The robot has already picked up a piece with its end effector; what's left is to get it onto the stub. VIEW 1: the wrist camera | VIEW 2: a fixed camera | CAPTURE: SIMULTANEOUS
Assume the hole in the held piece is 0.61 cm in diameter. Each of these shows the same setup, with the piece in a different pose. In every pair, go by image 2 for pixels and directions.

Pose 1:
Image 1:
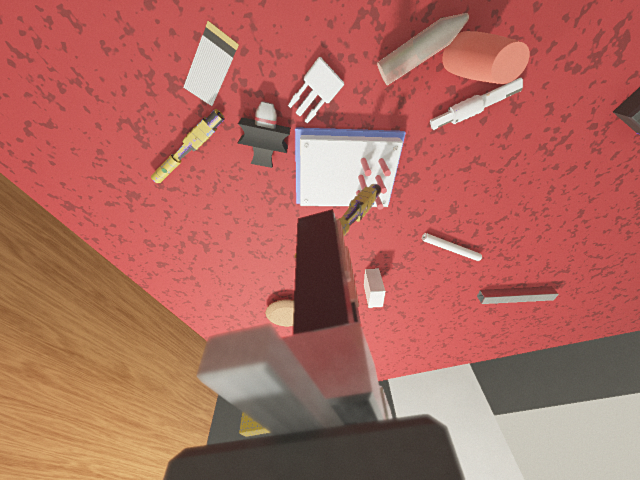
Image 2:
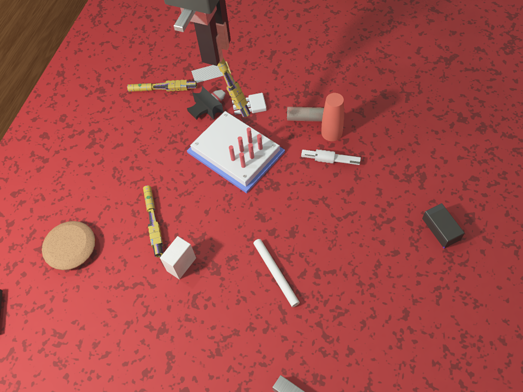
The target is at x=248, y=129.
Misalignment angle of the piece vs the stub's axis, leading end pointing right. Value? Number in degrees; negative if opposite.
17
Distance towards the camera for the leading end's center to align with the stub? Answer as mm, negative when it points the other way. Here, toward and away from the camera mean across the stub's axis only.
0.1
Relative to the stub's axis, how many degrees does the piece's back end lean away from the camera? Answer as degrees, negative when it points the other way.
26
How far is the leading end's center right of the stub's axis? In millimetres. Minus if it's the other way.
-0.2
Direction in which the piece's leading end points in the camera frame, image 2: [0.39, 0.74, 0.54]

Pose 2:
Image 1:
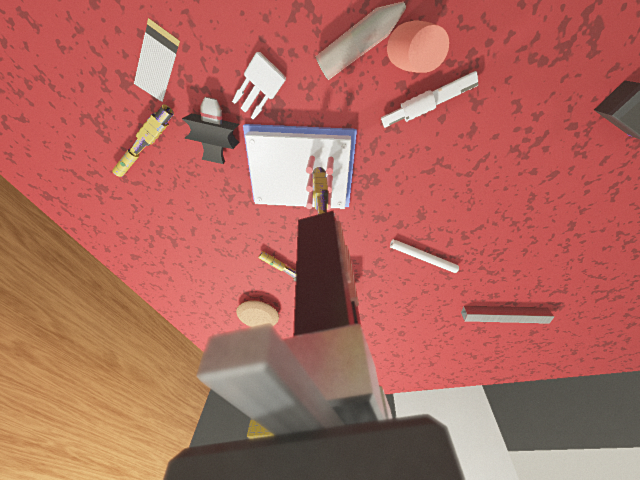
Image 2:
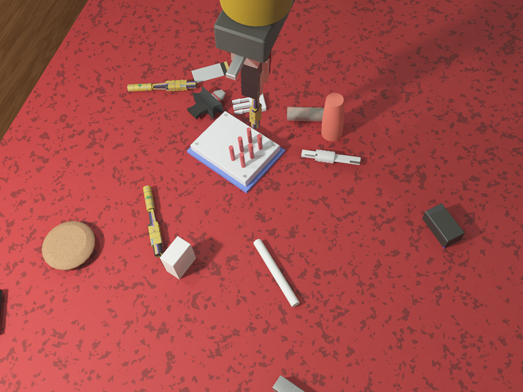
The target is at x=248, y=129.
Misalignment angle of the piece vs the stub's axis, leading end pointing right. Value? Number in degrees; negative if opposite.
-3
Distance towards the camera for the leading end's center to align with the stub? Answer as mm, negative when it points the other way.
-3.9
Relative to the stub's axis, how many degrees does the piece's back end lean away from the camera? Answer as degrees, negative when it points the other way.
-6
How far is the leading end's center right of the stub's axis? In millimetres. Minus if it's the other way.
8.7
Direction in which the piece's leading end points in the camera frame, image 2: [-0.01, 0.41, 0.91]
